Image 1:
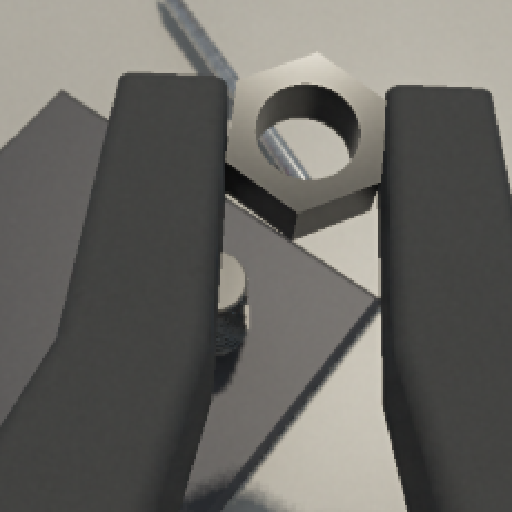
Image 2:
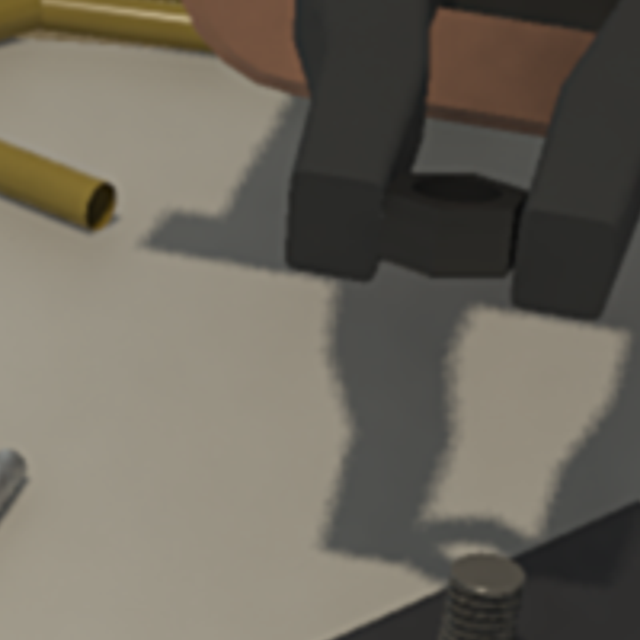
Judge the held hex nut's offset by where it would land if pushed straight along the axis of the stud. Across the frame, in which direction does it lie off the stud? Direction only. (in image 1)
right

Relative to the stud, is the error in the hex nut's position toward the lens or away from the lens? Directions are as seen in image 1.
Toward the lens

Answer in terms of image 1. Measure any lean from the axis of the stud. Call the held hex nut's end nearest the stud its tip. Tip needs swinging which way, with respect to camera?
Toward the camera.

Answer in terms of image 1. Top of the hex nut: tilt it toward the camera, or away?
Away
